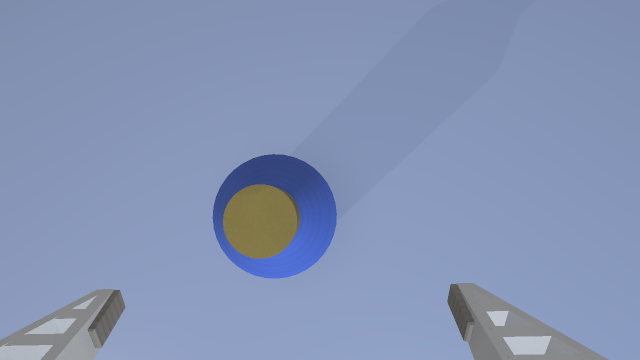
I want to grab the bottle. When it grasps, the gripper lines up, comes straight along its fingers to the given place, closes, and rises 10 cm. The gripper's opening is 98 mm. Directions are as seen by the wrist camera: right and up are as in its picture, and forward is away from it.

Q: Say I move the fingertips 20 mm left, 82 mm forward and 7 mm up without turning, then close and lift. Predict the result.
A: It's held firmly, and lifts cleanly.
